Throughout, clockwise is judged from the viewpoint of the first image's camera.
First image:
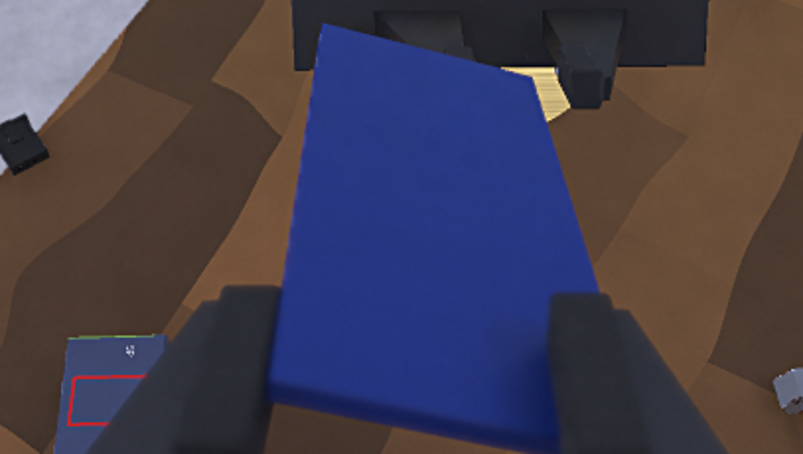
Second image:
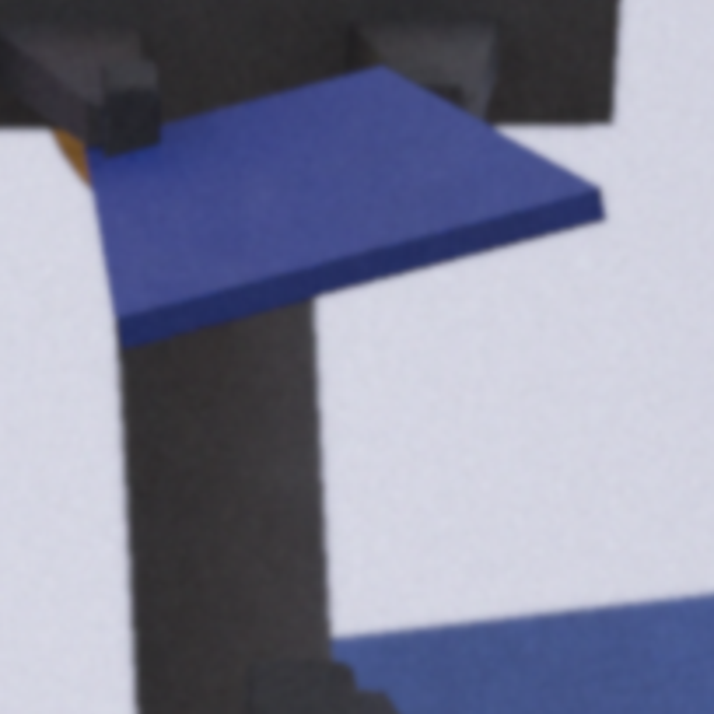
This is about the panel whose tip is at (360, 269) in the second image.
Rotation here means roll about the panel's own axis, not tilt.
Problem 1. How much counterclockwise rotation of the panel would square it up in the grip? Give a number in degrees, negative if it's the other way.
14
